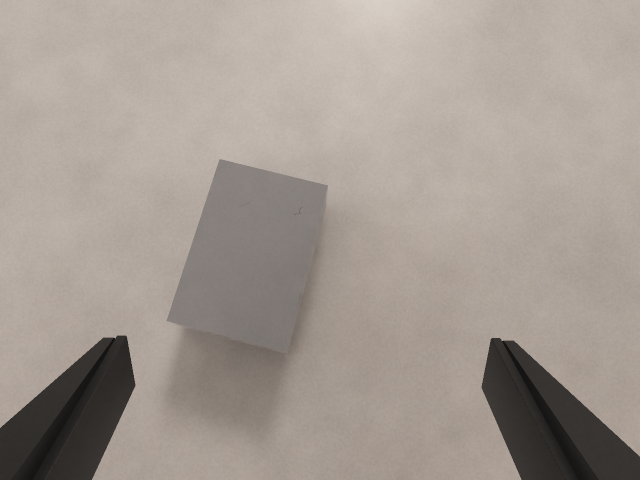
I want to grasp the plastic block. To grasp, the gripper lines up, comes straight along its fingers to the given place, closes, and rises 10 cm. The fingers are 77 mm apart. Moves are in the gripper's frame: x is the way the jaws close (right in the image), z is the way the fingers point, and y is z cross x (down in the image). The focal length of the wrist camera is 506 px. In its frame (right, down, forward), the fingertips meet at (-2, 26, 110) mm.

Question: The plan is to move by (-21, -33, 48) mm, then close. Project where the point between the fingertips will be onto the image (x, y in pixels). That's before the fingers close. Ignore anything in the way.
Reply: (235, 151)

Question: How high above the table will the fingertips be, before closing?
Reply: 33 mm

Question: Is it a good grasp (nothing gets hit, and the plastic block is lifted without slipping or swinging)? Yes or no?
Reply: No
